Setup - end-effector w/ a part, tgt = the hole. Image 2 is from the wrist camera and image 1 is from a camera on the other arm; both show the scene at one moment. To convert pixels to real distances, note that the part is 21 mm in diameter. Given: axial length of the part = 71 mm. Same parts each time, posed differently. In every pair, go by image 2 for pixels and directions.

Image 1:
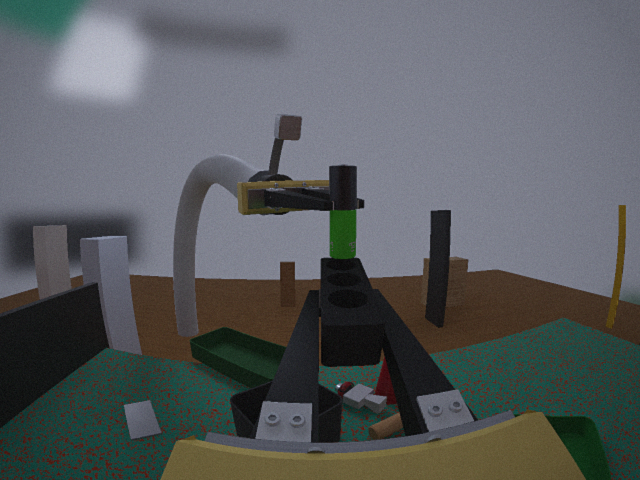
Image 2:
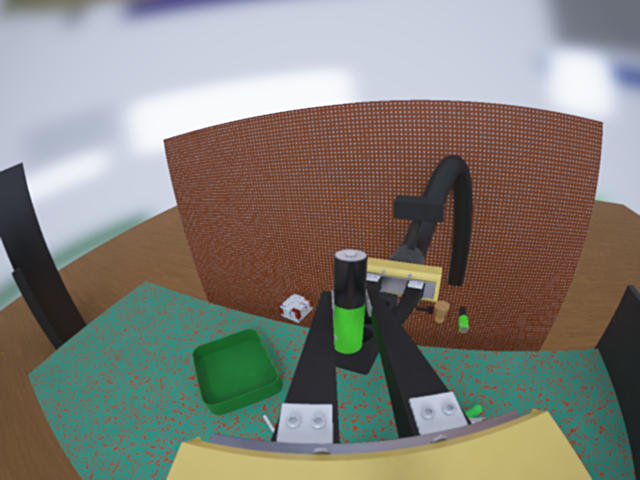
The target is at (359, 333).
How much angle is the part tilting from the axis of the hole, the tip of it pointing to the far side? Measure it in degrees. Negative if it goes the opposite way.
2
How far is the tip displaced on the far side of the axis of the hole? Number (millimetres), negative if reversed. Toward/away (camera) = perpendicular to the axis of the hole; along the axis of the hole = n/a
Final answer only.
-16.0
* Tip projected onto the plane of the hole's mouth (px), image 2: (347, 345)
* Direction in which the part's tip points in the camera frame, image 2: [0.01, 0.96, 0.28]
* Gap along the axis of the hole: 1.3 mm

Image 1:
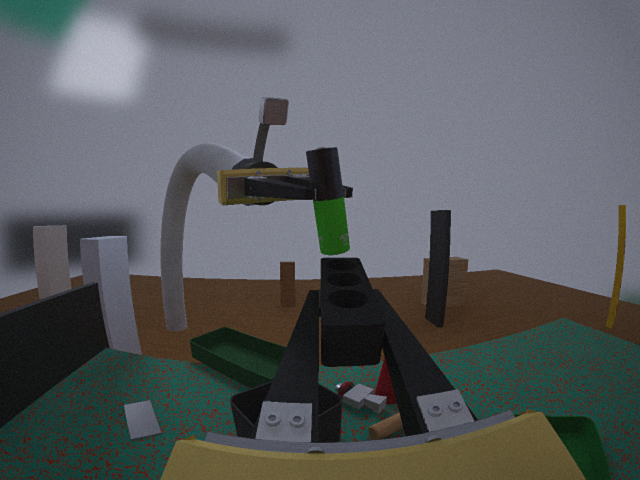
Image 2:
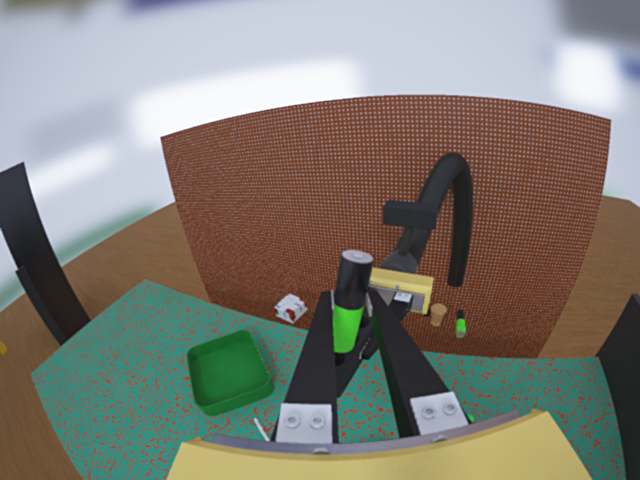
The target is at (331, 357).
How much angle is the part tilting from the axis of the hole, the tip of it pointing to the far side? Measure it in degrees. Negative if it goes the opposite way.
2
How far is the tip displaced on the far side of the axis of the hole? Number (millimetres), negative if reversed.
1.7
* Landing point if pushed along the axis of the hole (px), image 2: (339, 355)
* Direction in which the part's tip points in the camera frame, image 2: [-0.12, 0.94, 0.31]
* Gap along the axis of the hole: 12.5 mm

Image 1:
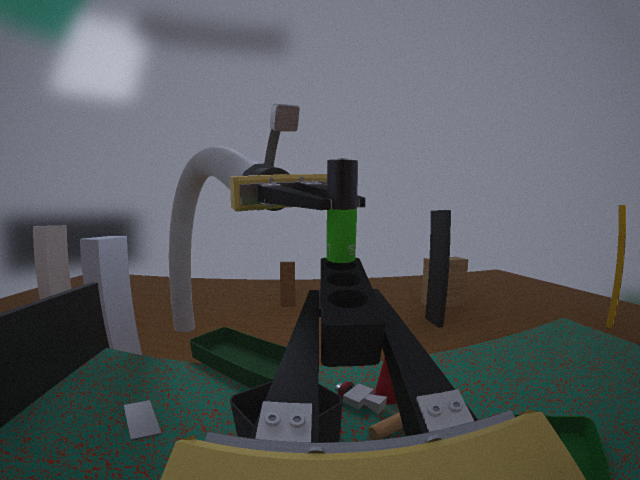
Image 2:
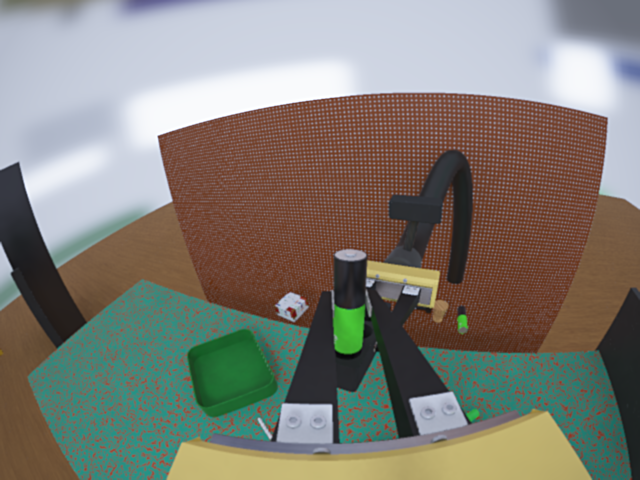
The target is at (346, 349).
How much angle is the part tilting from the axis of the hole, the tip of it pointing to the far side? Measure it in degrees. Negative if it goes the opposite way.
0
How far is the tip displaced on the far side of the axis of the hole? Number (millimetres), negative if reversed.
0.2
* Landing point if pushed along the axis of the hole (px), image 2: (347, 349)
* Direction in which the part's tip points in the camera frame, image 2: [0.02, 0.96, 0.27]
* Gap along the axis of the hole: 5.0 mm

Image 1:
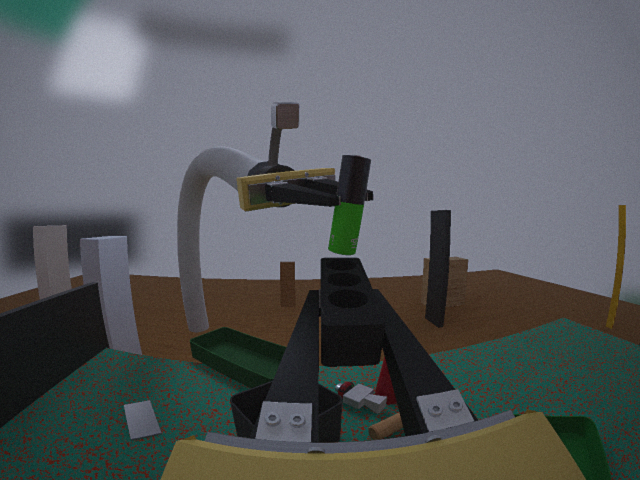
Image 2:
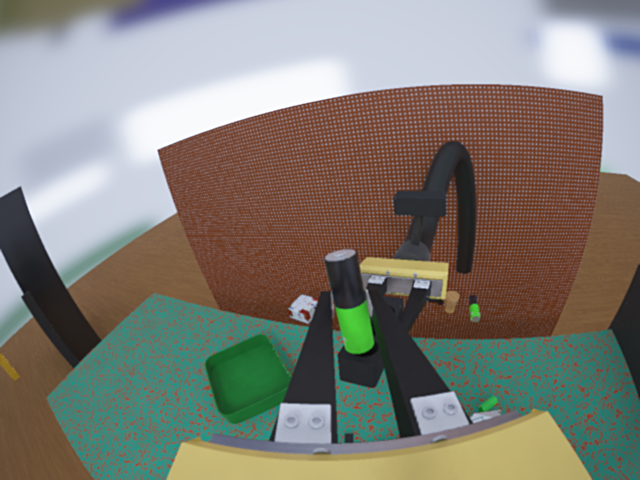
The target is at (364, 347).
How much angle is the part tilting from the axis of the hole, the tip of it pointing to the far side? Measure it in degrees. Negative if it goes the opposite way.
-2
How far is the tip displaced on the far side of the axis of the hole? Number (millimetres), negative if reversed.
-6.5
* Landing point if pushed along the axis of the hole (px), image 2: (359, 353)
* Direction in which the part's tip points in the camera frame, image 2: [0.23, 0.95, 0.22]
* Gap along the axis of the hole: 8.3 mm
